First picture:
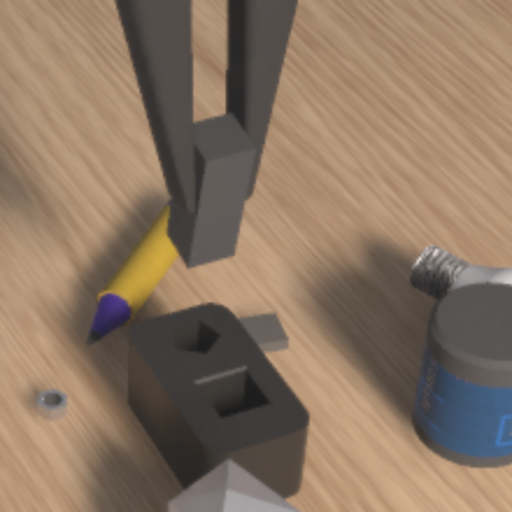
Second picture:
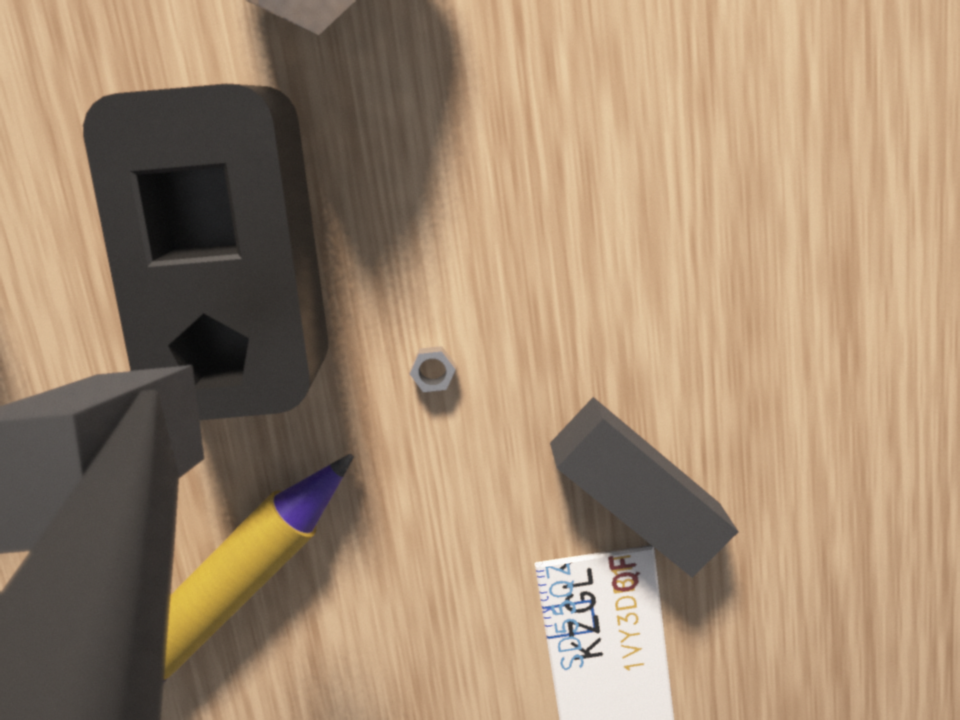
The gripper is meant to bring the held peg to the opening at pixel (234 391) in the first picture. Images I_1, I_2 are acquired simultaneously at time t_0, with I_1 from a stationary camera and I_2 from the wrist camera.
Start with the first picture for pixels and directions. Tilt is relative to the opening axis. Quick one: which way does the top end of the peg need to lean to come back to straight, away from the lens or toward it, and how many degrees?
Away from the lens, 8°
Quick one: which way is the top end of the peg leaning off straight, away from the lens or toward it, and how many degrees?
Toward the lens, 8°
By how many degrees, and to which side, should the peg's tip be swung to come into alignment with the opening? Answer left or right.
5 degrees, right
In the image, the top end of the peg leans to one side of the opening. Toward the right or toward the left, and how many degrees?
Toward the right, 5°
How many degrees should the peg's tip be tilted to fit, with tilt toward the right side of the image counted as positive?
5°
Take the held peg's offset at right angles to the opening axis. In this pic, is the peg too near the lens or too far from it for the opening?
Too far
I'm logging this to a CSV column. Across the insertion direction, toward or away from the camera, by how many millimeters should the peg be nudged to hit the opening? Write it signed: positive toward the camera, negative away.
26
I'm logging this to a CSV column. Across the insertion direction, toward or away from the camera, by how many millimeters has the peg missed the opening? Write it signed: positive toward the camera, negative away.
-26
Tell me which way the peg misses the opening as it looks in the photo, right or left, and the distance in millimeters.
Left, 14 millimeters
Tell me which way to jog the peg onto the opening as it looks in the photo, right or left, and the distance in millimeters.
Right, 14 millimeters
